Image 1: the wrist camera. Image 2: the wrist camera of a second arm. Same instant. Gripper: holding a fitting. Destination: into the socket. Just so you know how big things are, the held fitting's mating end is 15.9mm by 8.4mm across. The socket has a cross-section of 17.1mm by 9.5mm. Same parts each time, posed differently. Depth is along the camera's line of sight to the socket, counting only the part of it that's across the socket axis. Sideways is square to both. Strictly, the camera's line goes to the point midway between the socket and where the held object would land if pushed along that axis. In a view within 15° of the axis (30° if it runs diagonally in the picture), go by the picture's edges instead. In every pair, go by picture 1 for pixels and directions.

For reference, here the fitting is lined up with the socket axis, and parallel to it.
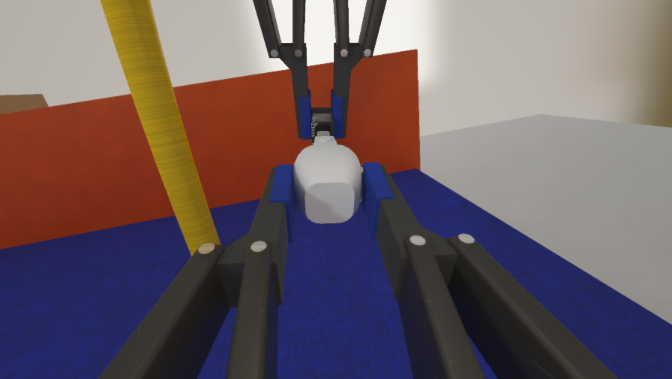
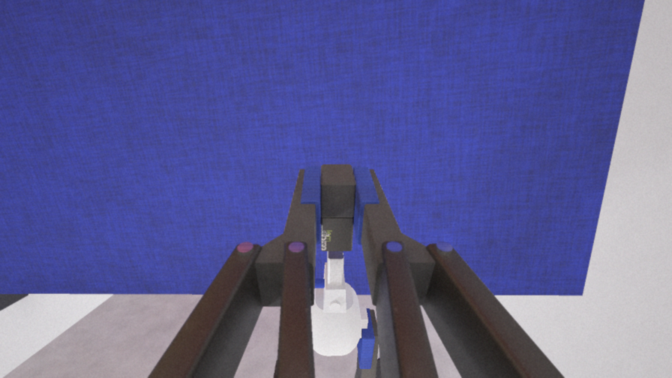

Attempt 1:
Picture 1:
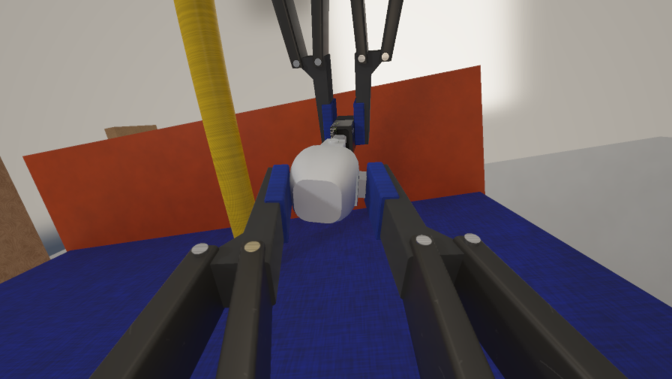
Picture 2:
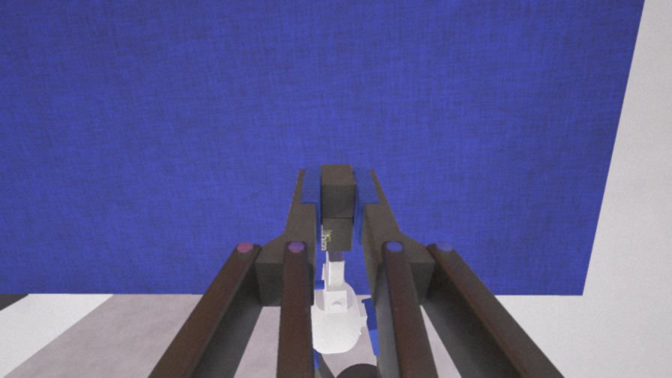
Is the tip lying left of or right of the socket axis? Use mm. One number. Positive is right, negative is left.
-0.2
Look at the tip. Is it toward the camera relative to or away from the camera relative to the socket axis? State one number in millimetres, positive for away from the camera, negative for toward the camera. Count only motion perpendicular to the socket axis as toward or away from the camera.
-0.1
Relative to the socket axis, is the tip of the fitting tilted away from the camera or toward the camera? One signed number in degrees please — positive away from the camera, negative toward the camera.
-2
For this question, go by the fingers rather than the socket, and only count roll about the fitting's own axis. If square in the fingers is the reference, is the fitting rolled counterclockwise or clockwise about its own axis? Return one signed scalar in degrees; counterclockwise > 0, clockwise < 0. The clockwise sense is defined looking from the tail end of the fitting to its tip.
0
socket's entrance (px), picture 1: (341, 142)
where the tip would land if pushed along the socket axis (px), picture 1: (341, 142)
